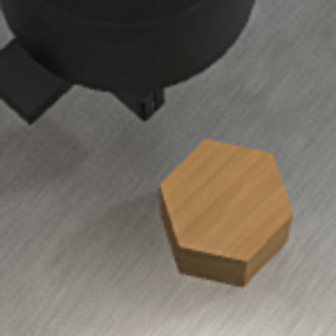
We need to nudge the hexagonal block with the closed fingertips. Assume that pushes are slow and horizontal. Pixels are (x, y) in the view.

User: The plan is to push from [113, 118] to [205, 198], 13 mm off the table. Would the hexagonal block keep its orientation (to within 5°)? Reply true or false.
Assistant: true
